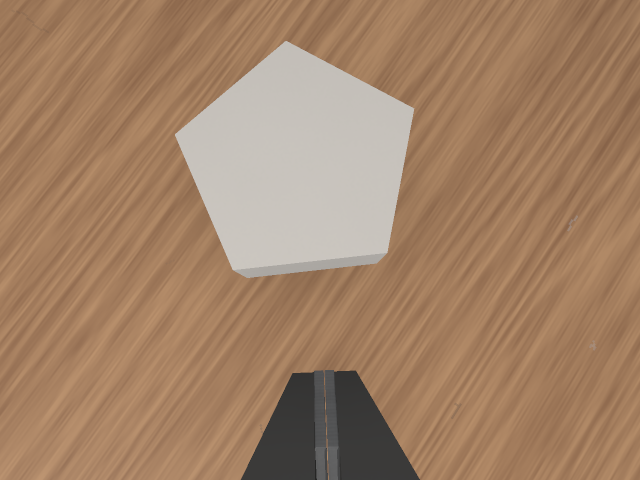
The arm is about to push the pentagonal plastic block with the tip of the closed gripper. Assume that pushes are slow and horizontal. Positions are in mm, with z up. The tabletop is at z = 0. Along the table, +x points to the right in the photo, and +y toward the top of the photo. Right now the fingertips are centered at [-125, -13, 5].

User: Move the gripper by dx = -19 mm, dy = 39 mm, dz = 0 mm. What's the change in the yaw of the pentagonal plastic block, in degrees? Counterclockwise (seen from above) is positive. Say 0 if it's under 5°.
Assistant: -17
